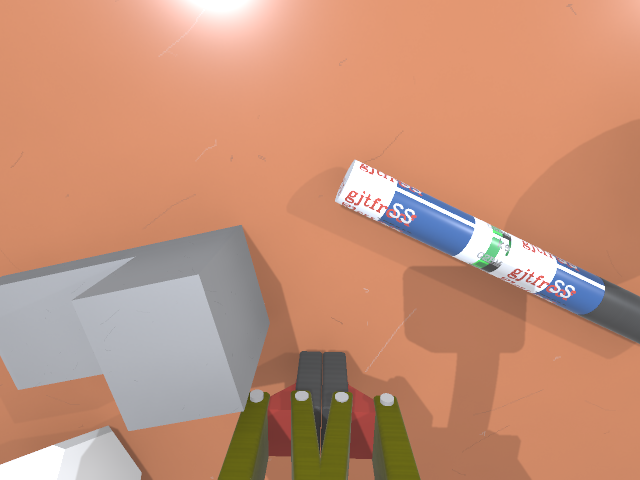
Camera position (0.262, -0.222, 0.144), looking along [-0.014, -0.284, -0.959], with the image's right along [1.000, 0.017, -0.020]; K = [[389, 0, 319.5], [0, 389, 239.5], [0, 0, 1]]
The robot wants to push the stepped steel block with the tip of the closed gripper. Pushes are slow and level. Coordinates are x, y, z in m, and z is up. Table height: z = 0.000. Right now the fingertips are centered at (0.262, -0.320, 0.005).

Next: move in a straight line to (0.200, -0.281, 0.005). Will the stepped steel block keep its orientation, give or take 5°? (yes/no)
no
